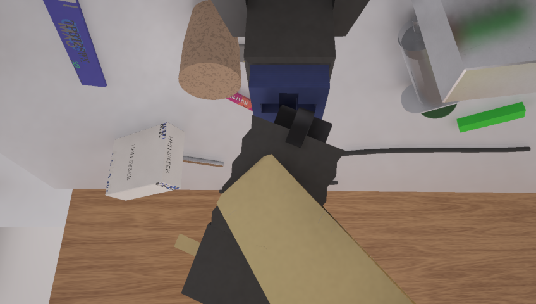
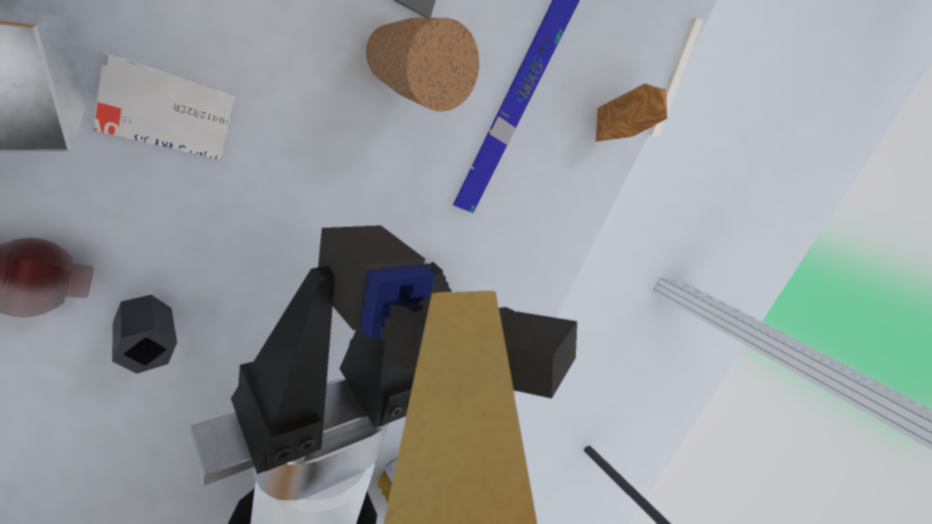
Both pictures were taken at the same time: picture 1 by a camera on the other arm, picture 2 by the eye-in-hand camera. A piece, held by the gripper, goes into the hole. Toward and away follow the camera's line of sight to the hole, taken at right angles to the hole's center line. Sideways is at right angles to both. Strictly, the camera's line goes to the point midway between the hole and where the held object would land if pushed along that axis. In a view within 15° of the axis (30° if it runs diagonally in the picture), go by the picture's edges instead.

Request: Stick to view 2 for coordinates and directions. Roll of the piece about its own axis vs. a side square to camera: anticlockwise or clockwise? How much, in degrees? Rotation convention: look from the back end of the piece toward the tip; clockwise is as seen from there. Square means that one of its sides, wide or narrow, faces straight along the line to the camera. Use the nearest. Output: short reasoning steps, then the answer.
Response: Across its tip, its midline runs from [394, 303] to [396, 345]
Square to the camera, that would run from [399, 303] to [390, 347]
So it's rolled about 25° anticlockwise
=> 25° anticlockwise
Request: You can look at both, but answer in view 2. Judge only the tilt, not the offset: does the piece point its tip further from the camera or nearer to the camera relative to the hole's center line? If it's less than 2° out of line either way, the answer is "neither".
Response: Nearer
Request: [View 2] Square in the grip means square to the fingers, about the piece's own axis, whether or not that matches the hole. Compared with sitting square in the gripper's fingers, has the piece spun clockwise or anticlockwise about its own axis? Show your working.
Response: Across its tip, its midline runs from [394, 303] to [396, 345]
Square in the fingers, that would run from [389, 307] to [400, 341]
So it's rolled about 21° clockwise
=> Clockwise
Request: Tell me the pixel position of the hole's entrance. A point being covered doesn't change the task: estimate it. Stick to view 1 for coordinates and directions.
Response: [288, 108]
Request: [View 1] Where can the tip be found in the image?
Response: [306, 115]
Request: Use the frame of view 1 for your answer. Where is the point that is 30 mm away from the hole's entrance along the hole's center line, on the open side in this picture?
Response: [287, 226]
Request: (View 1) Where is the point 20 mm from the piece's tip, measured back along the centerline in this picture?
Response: [275, 192]
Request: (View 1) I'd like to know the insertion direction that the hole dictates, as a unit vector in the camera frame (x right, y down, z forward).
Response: [0.03, -0.92, 0.38]
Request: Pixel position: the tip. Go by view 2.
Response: [395, 324]
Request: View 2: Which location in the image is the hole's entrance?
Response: [403, 306]
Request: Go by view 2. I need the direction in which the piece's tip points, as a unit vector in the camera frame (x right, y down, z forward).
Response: [-0.89, -0.08, 0.45]
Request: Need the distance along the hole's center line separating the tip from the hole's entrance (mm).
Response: 3.8
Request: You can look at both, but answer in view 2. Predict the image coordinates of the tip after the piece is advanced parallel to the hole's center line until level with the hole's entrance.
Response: [388, 317]
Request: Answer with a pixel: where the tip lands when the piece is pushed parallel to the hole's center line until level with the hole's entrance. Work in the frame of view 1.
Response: [306, 102]
